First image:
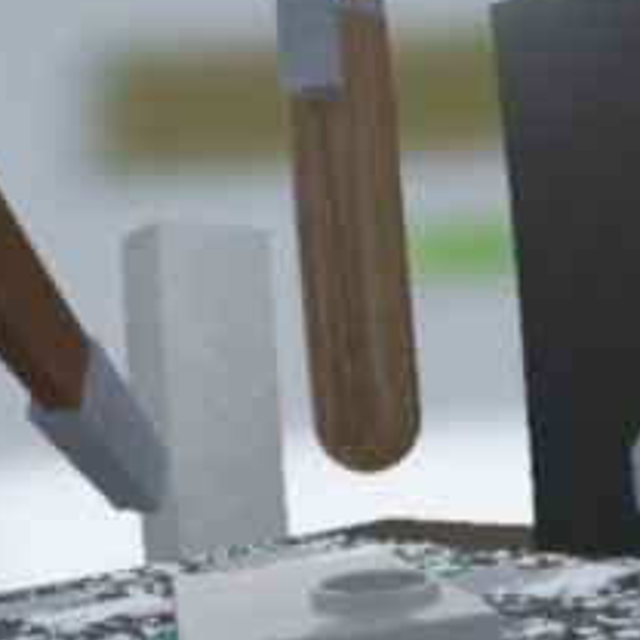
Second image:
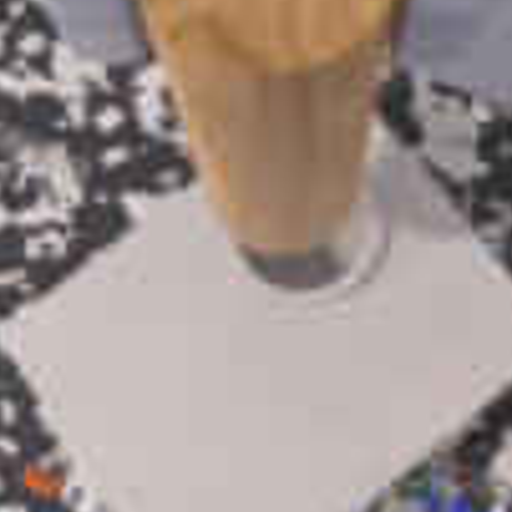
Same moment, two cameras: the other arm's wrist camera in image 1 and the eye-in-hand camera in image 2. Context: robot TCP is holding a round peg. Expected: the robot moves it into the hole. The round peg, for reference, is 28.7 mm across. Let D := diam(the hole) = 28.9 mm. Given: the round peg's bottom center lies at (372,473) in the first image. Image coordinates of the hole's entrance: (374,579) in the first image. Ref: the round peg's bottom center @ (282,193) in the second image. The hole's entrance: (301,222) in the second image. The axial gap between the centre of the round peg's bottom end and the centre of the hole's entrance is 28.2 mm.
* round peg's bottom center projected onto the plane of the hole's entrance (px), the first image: (379,578)
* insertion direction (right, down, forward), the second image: [0.09, 0.36, 0.93]
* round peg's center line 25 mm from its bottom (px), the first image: (363,378)
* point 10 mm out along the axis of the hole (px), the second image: (298,214)
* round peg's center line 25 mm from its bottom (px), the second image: (280,162)
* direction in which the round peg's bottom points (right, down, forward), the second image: [0.02, 0.36, 0.93]

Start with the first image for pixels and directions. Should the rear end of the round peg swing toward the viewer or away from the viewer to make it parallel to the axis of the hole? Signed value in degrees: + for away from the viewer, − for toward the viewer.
3

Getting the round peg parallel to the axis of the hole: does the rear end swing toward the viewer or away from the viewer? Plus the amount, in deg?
away, 3°

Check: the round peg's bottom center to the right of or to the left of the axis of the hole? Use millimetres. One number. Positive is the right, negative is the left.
1

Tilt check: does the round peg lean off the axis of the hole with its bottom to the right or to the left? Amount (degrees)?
right, 1°
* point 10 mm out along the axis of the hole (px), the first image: (371,542)
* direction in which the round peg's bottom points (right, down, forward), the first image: [0.09, 0.99, 0.14]

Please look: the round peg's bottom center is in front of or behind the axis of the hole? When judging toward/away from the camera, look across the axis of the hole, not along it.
behind

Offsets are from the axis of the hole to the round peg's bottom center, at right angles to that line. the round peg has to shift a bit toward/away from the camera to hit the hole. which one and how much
toward, 2 mm
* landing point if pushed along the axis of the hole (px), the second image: (291,219)
